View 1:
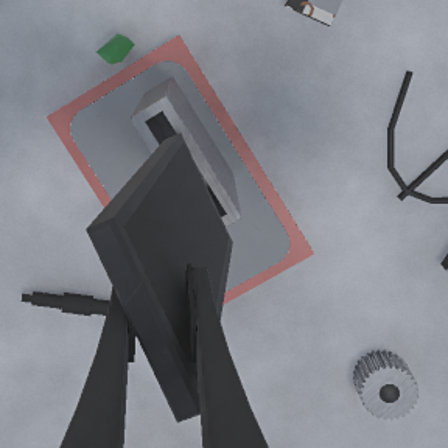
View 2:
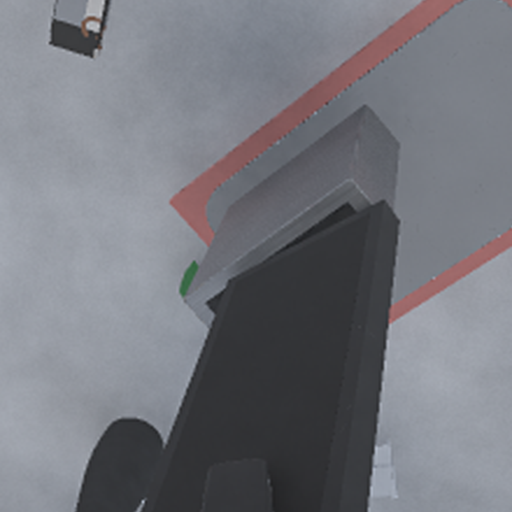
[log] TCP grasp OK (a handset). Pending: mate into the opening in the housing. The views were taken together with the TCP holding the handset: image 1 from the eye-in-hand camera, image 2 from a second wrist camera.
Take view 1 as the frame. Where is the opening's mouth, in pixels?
[186, 167]

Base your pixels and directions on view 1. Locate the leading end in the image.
[199, 190]

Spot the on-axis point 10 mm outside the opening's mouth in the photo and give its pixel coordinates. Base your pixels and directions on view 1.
[185, 174]

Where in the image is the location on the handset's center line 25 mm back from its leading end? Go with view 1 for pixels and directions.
[192, 207]

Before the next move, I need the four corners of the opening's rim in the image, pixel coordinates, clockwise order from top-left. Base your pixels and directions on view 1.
[144, 121], [162, 110], [227, 214], [209, 224]

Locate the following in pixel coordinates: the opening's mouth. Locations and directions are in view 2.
[283, 265]

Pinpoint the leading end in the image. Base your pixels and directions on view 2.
[311, 249]

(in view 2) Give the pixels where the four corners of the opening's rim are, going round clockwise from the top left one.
[204, 303], [347, 201], [368, 225], [224, 325]

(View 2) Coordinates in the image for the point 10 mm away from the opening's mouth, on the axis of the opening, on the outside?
[278, 282]

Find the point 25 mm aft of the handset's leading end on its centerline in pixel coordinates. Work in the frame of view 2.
[297, 302]

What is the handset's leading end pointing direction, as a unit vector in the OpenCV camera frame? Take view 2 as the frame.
[0.20, -0.48, 0.86]

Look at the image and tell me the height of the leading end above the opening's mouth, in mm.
2 mm

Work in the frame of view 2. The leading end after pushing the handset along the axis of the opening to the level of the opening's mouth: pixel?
[312, 245]

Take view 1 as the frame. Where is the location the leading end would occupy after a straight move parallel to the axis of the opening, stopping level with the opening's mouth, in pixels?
[199, 188]

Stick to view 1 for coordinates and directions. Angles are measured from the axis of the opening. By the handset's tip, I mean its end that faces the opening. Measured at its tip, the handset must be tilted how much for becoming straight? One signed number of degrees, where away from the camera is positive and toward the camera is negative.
-1.8°

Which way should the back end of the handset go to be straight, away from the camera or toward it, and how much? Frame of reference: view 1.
Away from the camera, 1.8 degrees.

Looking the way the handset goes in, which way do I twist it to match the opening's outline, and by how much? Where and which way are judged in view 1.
Counterclockwise, 5.9°

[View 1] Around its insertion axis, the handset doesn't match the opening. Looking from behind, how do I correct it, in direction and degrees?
Counter-clockwise by 5.9°

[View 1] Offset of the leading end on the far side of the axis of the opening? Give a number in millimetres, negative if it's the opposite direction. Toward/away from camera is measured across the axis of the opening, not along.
8

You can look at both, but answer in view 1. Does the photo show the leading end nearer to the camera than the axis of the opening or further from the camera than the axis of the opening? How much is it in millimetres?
Further, 8 mm

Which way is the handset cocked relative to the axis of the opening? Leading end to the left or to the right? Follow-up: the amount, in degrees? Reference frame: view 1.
Right, 6.1°

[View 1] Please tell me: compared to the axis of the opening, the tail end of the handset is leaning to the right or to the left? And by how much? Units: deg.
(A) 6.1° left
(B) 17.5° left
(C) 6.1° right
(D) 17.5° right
A

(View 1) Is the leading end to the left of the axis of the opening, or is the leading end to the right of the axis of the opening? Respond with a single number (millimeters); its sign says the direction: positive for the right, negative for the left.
6

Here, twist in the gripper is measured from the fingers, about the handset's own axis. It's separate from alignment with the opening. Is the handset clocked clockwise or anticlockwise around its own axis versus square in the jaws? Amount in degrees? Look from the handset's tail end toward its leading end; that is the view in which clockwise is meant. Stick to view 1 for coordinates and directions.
Anticlockwise, 25.8°

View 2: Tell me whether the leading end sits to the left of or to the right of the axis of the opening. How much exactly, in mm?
Right, 6 mm
